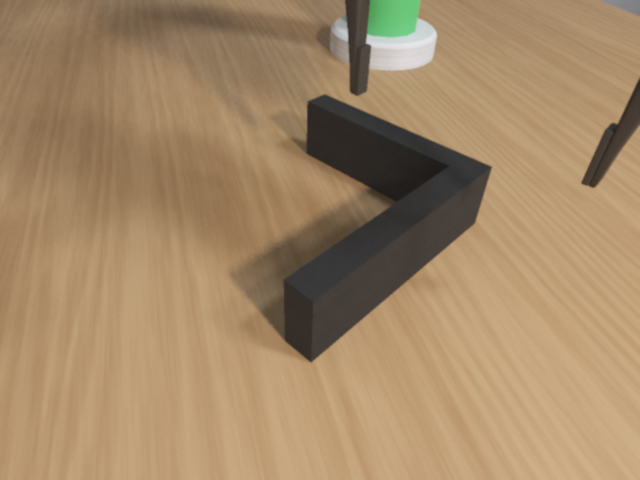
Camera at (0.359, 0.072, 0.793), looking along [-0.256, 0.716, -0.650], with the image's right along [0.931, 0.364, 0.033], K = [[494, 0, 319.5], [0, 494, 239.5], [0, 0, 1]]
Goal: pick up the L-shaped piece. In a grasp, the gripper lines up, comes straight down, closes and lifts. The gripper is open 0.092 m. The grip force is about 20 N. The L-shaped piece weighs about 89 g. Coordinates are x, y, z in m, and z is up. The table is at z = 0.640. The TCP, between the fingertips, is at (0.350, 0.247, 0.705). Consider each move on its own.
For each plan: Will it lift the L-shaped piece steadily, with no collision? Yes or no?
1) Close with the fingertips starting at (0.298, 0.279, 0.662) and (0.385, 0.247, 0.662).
Yes
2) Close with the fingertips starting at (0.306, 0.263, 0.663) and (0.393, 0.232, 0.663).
Yes
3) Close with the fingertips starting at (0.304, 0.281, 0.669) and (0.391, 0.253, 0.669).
Yes
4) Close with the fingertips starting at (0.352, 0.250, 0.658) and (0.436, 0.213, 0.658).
No
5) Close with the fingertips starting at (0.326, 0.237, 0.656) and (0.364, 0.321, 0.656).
Yes
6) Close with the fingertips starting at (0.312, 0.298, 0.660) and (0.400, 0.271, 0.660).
No
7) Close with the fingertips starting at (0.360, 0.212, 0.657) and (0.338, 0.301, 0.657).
No
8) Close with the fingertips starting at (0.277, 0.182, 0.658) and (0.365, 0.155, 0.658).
No
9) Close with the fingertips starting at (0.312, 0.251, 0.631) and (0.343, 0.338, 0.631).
No
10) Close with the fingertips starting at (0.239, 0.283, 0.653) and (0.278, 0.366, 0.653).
No
